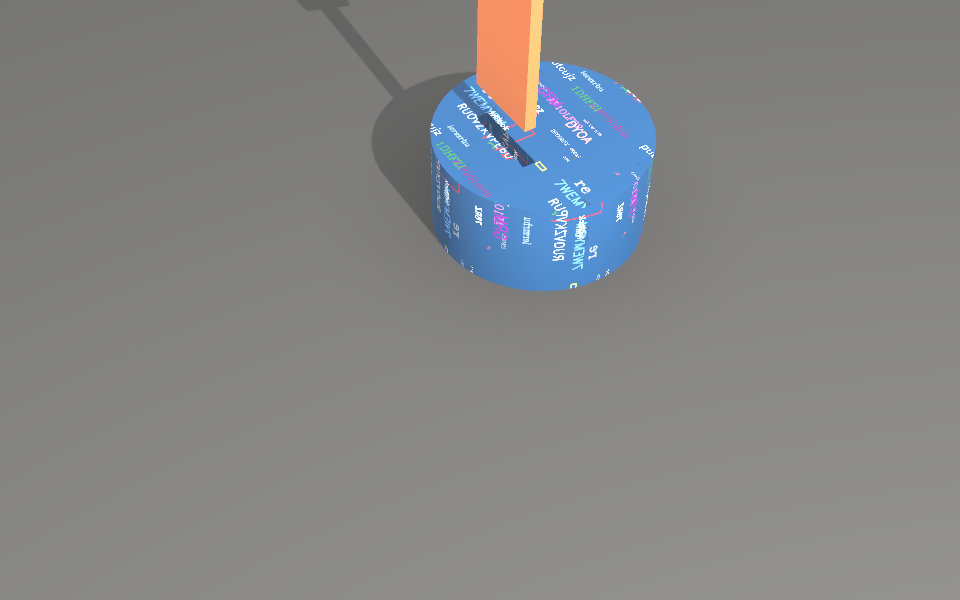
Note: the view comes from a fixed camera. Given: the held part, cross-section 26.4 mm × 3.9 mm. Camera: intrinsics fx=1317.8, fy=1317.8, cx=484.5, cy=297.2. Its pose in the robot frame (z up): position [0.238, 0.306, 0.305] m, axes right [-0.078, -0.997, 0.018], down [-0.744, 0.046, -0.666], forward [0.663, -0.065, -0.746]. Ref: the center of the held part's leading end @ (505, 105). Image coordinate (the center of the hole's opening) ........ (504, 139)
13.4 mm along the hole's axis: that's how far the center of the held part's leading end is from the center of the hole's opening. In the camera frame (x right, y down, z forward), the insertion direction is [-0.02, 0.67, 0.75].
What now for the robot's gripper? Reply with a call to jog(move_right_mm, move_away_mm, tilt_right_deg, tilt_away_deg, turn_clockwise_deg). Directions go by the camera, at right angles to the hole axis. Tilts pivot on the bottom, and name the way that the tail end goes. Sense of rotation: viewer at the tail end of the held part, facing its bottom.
jog(0.2, -0.1, 0, 0, 0)
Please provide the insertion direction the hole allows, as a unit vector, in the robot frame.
[0.00, 0.00, -1.00]
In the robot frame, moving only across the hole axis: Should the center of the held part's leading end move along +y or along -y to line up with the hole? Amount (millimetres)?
0 mm
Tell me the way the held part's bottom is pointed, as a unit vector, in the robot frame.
[0.00, 0.00, -1.00]
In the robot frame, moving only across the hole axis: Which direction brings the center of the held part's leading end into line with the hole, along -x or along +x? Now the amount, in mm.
0 mm
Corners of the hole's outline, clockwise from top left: (475, 117), (487, 112), (535, 162), (523, 167)
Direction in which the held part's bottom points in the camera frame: [-0.02, 0.67, 0.75]
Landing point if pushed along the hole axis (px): (504, 139)
